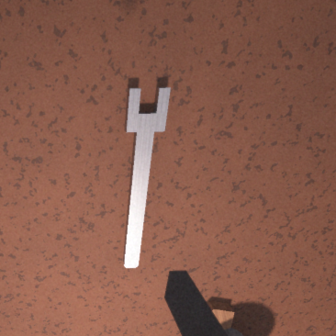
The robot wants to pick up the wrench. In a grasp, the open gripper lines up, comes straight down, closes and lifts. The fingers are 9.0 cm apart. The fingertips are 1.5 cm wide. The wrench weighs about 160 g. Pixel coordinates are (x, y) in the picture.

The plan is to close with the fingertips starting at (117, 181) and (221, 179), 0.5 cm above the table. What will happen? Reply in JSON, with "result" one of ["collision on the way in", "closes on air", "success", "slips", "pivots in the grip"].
{"result": "success"}
